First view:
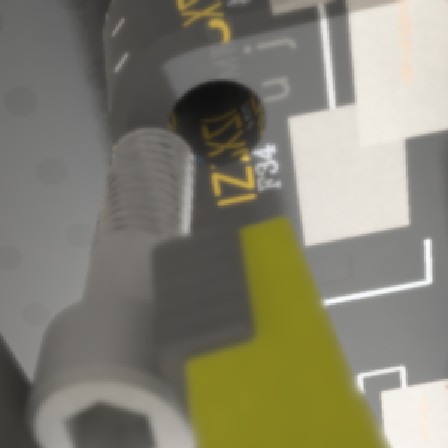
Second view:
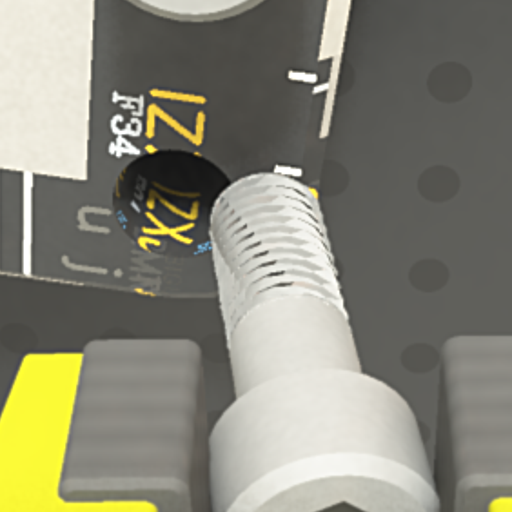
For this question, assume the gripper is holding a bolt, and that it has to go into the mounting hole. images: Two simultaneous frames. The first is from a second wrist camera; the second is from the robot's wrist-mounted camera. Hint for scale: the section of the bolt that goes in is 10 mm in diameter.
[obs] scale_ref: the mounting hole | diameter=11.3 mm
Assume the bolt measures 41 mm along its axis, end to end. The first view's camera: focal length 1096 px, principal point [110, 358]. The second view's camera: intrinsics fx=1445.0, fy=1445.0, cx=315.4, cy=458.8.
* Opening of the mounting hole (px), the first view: [217, 124]
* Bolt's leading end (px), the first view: [152, 162]
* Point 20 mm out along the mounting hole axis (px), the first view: [239, 224]
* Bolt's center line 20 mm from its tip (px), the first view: [134, 277]
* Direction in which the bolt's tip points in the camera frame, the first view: [0.12, -0.71, 0.69]
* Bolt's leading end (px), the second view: [264, 219]
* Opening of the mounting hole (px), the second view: [175, 205]
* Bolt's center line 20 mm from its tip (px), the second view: [293, 358]
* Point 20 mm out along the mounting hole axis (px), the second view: [148, 342]
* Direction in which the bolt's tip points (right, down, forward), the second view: [-0.14, -0.66, 0.74]
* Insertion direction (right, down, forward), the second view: [0.03, -0.67, 0.74]
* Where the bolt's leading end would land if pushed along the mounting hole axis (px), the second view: [266, 203]
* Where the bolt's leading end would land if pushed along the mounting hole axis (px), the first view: [151, 150]

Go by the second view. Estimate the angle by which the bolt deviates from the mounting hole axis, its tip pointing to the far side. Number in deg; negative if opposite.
2

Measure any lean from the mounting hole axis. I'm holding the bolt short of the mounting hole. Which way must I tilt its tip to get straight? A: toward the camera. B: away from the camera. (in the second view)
A

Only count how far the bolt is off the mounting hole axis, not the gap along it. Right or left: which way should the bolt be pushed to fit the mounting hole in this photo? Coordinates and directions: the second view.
It should be pushed to the left.

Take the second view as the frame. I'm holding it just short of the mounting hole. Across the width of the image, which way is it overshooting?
To the right.

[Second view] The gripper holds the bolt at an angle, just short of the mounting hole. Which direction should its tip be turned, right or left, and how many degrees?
Right, 10 degrees

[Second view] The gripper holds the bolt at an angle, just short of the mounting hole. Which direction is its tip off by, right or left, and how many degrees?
Left, 10 degrees

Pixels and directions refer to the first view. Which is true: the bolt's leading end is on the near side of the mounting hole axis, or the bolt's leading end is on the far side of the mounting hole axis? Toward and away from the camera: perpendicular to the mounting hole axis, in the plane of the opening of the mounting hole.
Far side

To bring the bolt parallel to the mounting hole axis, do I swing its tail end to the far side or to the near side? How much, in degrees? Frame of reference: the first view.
Near side, 2°
